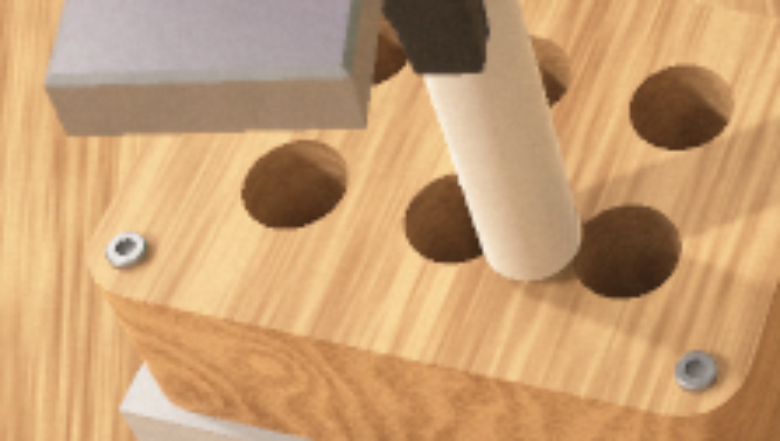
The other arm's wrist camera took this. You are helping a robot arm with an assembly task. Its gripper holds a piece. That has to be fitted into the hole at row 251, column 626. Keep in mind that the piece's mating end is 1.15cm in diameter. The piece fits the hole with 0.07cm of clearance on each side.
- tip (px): (533, 242)
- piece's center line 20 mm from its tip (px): (503, 143)
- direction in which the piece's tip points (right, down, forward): [0.06, 0.64, 0.76]
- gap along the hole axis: 1.7 mm
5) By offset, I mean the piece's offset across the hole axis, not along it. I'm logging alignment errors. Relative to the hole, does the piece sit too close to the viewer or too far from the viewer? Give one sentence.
It sits too far from the viewer.
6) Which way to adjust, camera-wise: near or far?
Near.
